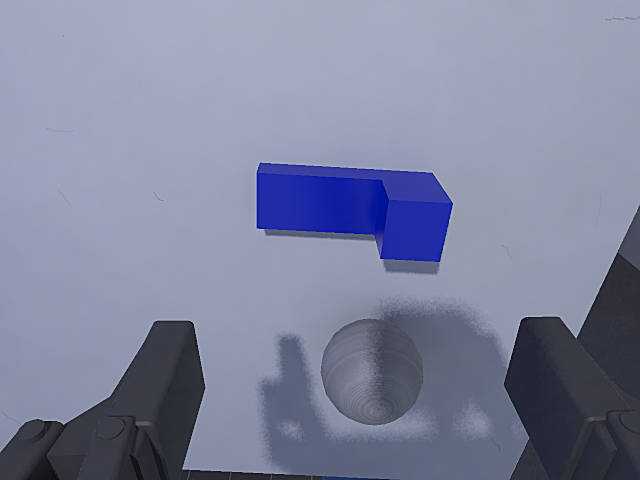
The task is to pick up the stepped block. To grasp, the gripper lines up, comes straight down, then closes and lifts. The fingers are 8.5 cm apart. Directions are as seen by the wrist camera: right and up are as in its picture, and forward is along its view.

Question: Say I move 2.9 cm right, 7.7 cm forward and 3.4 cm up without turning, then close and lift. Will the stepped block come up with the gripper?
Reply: Yes.

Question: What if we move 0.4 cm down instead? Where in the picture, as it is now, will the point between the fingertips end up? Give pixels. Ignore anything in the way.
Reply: [355, 368]

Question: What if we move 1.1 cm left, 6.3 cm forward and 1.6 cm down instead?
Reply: [317, 352]

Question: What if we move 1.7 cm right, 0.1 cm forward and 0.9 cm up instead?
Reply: [416, 319]
